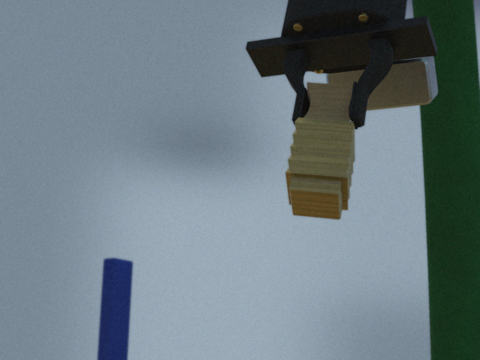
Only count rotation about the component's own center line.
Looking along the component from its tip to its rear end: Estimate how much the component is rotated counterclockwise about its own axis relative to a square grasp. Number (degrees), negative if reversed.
-16

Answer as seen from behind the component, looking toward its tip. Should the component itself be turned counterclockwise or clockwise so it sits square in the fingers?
Clockwise
